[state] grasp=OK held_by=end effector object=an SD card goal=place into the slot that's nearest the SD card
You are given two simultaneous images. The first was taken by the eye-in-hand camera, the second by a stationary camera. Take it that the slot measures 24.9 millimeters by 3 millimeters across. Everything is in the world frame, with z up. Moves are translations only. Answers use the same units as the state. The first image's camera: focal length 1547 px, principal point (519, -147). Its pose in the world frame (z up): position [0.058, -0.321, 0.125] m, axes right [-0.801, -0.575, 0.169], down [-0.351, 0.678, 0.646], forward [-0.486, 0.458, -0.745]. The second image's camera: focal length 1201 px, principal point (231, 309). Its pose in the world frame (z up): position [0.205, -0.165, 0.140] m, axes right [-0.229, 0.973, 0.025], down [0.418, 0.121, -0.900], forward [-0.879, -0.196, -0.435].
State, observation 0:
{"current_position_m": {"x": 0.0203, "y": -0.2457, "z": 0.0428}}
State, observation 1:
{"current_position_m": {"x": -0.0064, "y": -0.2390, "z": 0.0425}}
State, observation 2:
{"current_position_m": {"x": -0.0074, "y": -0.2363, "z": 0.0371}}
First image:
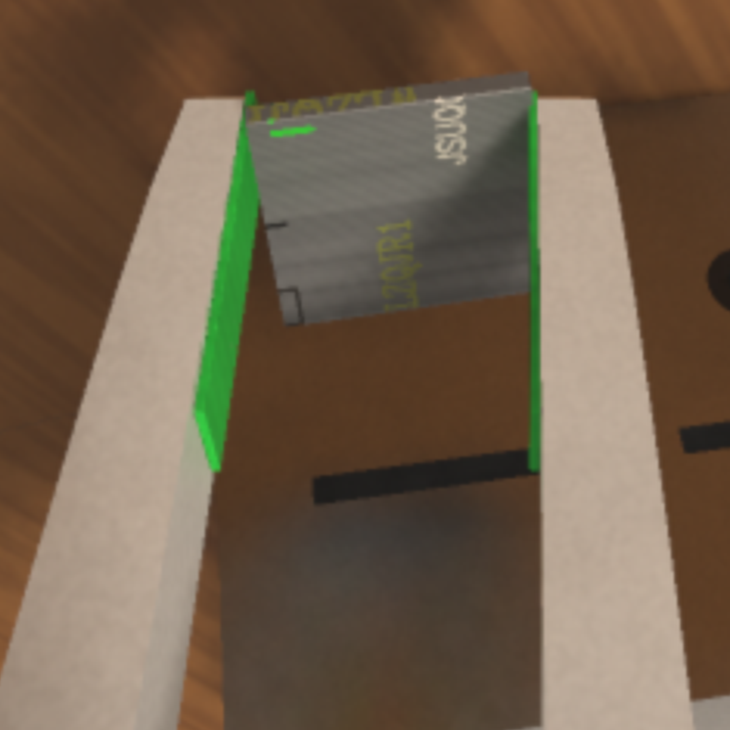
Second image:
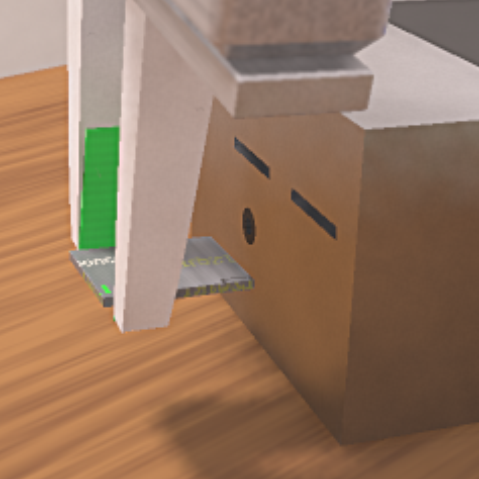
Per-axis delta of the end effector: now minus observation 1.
{"x": -0.0010, "y": 0.0027, "z": -0.0054}

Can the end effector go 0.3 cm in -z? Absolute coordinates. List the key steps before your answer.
Now at {"x": -0.0074, "y": -0.2363, "z": 0.0371}
Move by {"x": 0.0000, "y": 0.0000, "z": -0.0030}
x: -0.0074 + 0.0000 = -0.0074
y: -0.2363 + 0.0000 = -0.2363
z: 0.0371 - 0.0030 = 0.0341
Answer: {"x": -0.0074, "y": -0.2363, "z": 0.0341}

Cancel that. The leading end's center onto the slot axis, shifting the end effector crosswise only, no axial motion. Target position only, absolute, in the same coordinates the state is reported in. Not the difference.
{"x": -0.0091, "y": -0.2374, "z": 0.0454}
